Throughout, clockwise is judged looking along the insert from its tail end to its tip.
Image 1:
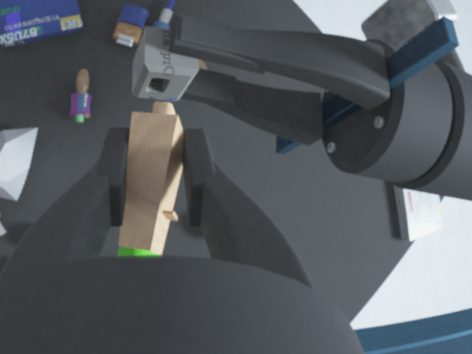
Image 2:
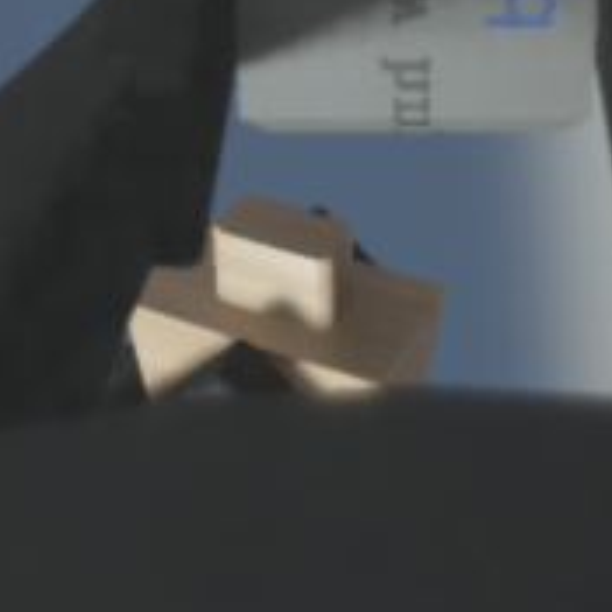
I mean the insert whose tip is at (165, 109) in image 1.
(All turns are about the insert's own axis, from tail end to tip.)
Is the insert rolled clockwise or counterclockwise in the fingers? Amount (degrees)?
counterclockwise, 11°
